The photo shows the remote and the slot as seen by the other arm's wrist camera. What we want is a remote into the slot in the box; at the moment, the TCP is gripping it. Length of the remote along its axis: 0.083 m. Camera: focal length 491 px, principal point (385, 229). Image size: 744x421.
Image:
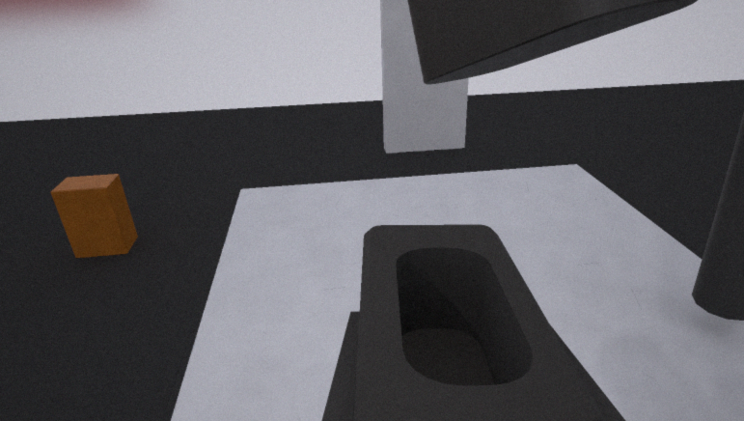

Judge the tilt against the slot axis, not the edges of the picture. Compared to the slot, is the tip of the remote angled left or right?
Right.
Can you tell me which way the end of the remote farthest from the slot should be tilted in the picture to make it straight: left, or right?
Right
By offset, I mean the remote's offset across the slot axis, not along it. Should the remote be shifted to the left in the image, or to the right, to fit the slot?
It should be shifted to the left.
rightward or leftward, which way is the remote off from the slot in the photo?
rightward
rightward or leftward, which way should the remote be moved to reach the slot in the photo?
leftward
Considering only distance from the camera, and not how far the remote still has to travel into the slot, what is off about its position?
It is too far from the camera
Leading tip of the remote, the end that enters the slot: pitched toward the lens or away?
Toward the lens
